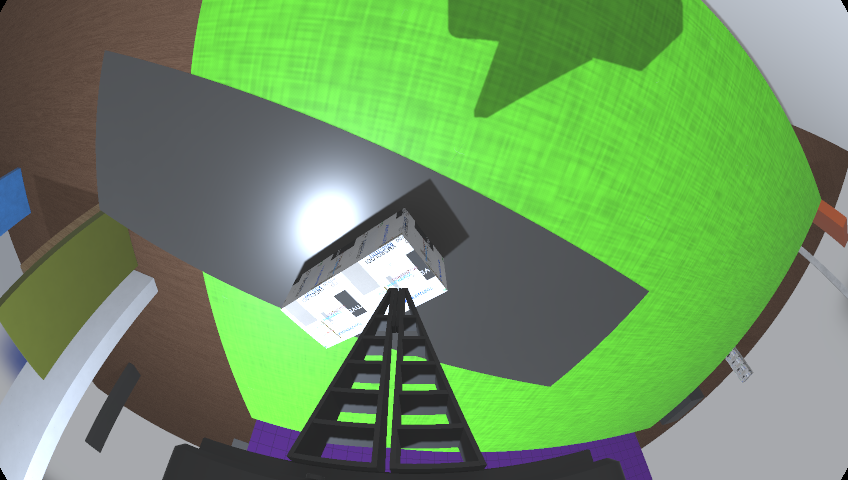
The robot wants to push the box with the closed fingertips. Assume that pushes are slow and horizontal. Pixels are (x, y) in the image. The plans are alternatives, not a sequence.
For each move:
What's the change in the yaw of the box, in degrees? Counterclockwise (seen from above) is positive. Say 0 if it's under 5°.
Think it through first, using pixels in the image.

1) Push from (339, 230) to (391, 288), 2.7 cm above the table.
Center of mass: (360, 285)
Looking along the push, its line passes 2.3 cm left of the center of mass.
Pushing on the left turns it clockwise.
Answer: -35

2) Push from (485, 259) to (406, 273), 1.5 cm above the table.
Center of mass: (360, 285)
Looking along the push, its line passes 0.1 cm left of the center of mass.
That leaves almost no lever to turn it.
Answer: 0

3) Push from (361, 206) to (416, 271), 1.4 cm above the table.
Center of mass: (360, 285)
Looking along the push, its line passes 4.4 cm left of the center of mass.
Pushing on the left turns it clockwise.
Answer: -37

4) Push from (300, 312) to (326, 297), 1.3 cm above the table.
Center of mass: (360, 285)
Looking along the push, its line passes 0.1 cm left of the center of mass.
That leaves almost no lever to turn it.
Answer: 0
